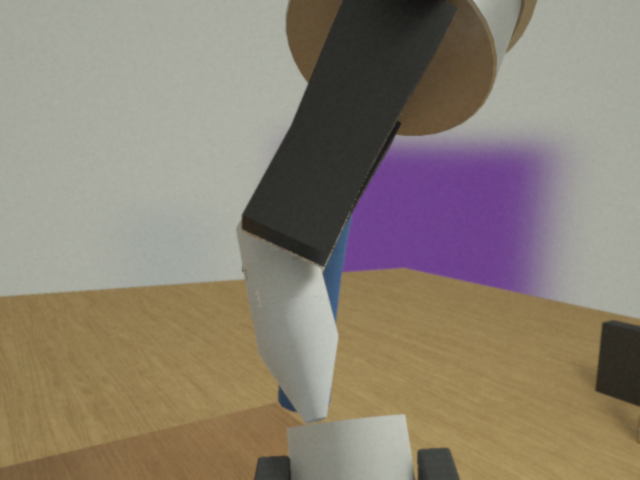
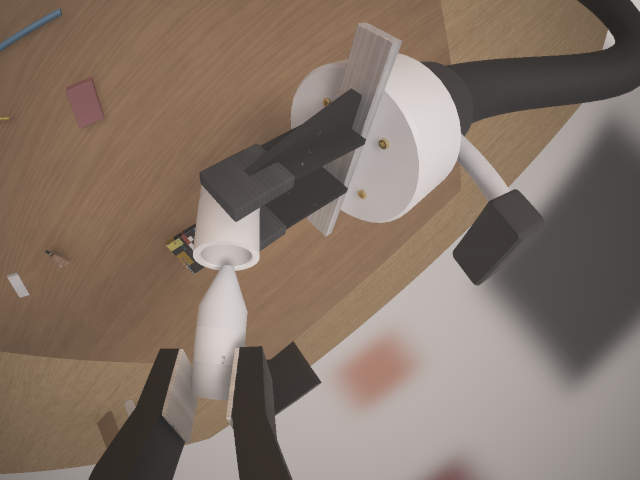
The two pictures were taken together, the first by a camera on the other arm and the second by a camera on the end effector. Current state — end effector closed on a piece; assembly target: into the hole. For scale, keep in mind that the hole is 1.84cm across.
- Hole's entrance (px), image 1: (345, 421)
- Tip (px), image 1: (315, 420)
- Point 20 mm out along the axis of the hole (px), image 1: (334, 324)
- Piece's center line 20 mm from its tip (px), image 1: (295, 328)
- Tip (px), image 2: (228, 266)
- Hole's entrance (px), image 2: (226, 257)
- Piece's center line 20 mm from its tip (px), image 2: (221, 320)
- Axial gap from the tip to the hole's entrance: 0.9 mm
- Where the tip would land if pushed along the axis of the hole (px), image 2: (228, 264)
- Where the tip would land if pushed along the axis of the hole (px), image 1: (316, 425)
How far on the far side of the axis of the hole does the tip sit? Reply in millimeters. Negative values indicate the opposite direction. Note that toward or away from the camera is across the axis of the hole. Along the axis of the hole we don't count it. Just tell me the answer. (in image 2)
+6.0
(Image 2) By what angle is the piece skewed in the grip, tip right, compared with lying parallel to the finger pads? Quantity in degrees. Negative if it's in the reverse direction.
+7
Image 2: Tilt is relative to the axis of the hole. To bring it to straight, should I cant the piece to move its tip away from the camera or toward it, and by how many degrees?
Tip away from the camera, 8°
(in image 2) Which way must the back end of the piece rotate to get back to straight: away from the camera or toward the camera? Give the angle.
Toward the camera, 8°
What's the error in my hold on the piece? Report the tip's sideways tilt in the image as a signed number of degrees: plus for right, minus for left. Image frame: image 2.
5°
